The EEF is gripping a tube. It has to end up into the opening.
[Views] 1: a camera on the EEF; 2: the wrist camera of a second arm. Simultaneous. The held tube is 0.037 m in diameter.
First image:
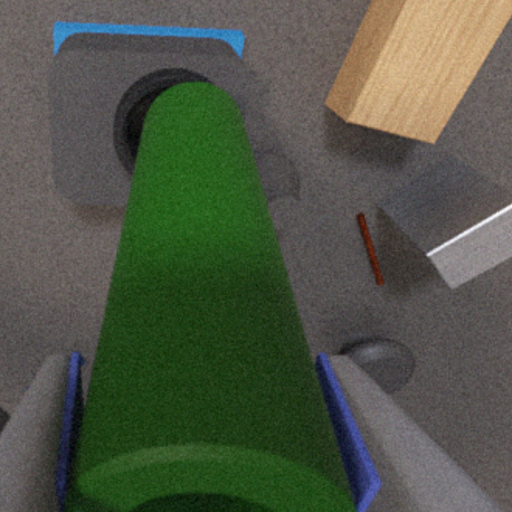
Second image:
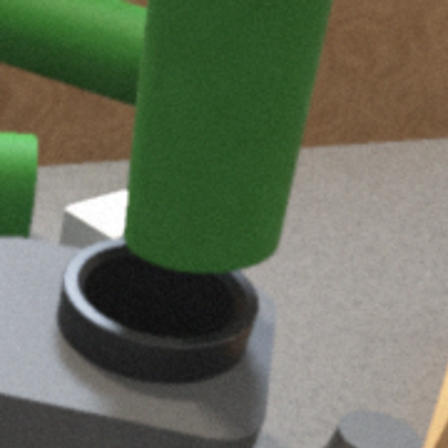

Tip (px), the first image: (193, 132)
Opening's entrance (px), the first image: (173, 137)
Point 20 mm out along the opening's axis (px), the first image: (177, 159)
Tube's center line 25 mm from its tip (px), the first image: (193, 160)
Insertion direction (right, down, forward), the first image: [-0.01, -0.58, 0.81]
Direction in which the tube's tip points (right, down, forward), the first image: [0.09, -0.55, 0.83]
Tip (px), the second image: (200, 234)
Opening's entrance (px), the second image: (160, 288)
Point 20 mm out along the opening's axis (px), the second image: (180, 212)
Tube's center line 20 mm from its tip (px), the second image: (213, 151)
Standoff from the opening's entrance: 11.6 mm
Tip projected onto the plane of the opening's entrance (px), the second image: (188, 277)
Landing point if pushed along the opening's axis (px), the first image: (189, 120)
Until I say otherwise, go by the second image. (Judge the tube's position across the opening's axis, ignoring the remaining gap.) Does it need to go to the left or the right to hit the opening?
left
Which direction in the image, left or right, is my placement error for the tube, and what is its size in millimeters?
Right, 5.8 mm
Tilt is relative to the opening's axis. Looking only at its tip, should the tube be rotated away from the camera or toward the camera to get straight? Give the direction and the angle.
Away from the camera, 2°
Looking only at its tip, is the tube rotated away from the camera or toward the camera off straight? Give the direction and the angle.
Toward the camera, 2°
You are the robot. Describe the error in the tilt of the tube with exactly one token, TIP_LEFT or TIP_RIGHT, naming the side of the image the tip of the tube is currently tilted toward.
TIP_RIGHT
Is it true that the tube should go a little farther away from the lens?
No
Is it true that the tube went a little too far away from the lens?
Yes
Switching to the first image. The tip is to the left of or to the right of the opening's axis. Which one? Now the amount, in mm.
7.8 mm right
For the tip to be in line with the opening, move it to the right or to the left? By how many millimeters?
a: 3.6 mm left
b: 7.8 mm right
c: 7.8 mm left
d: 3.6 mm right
c
